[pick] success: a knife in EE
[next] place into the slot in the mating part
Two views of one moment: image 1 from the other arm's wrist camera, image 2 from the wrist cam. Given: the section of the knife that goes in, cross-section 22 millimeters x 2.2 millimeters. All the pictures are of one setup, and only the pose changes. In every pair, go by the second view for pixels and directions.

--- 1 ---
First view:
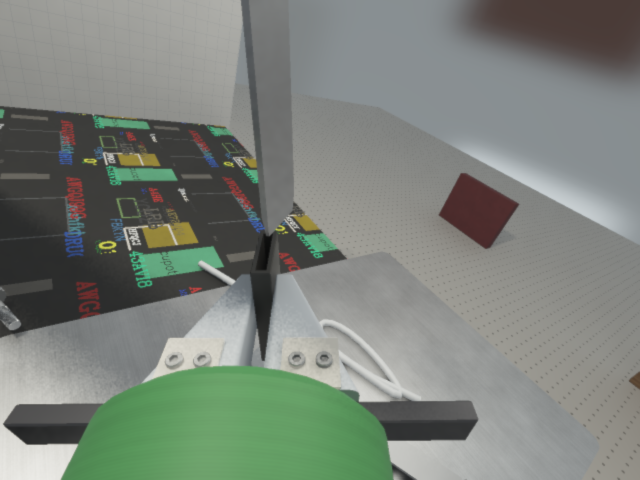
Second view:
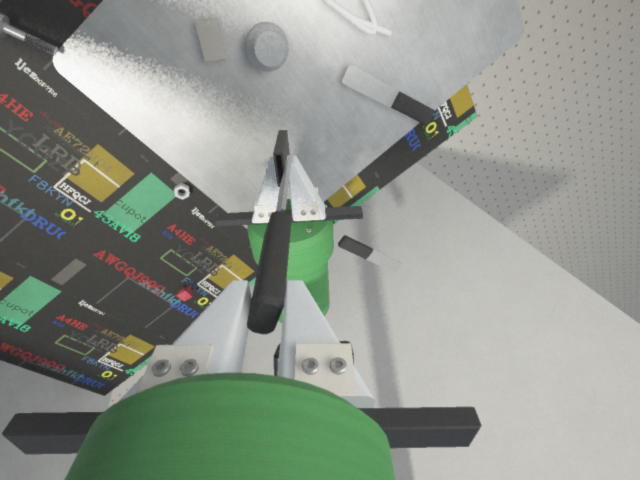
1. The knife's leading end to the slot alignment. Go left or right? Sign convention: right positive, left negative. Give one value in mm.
-4.0
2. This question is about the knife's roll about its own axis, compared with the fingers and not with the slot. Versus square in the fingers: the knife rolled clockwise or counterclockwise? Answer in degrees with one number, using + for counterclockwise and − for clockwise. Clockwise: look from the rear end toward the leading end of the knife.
-18
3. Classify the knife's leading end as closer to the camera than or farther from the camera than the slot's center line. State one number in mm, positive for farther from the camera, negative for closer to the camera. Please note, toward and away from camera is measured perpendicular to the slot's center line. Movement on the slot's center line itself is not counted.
-7.5
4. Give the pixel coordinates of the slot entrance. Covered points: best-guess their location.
(280, 170)
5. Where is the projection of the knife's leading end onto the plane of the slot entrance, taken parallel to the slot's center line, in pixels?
(287, 162)
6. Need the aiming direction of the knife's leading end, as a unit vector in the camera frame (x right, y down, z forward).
[-0.02, -0.59, 0.80]

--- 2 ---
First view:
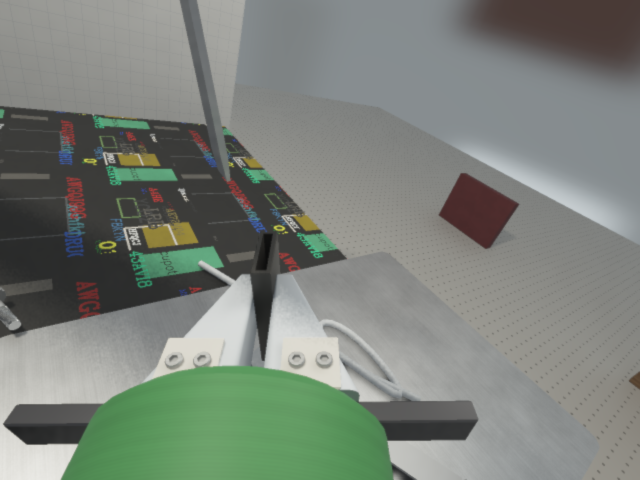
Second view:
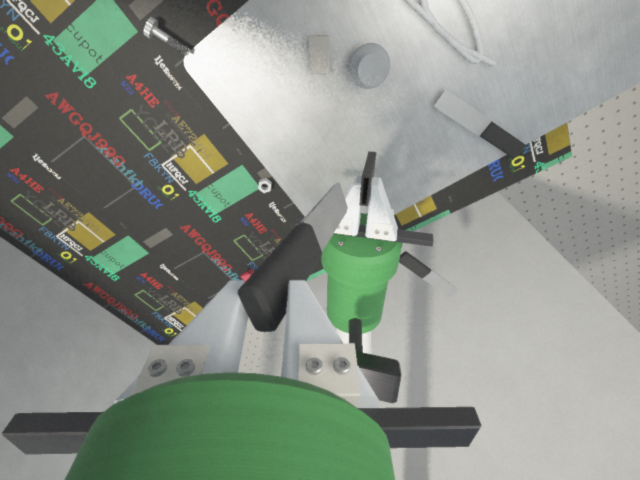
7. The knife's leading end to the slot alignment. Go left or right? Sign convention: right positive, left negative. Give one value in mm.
15.0
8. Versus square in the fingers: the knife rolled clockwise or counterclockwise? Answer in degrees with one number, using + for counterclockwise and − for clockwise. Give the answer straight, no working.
21
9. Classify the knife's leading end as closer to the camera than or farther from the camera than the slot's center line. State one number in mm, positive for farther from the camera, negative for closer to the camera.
-7.0
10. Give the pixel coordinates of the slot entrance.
(365, 191)
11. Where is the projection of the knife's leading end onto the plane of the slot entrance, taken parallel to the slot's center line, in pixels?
(348, 178)
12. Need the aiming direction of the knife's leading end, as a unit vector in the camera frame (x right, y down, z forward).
[0.30, -0.44, 0.85]
